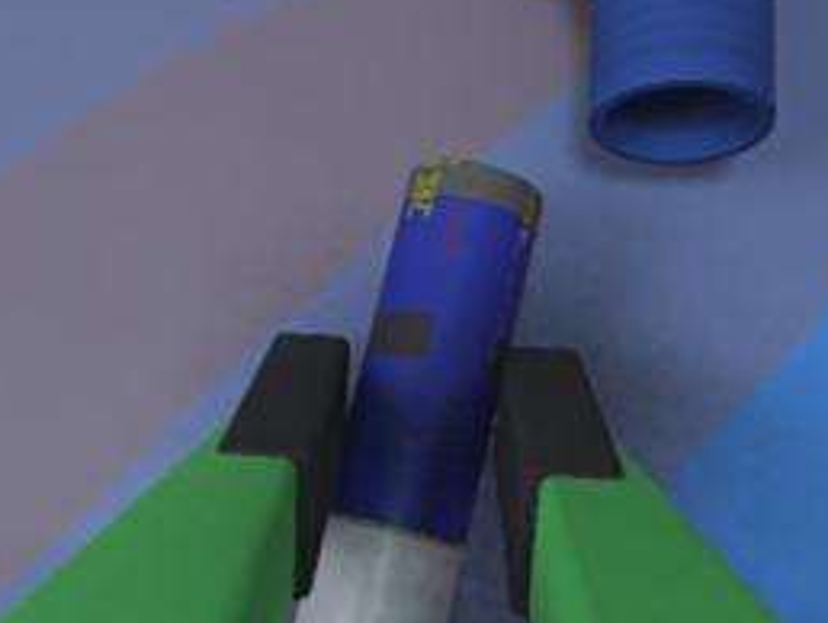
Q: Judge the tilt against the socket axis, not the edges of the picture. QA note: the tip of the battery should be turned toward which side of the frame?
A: Left
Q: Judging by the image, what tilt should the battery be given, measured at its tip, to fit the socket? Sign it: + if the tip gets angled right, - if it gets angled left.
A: -9°
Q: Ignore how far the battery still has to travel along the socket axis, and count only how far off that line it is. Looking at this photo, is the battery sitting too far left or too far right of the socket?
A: It's sitting too far left.
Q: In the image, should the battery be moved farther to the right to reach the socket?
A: Yes
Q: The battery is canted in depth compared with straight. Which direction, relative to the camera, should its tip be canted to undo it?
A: Away from the camera
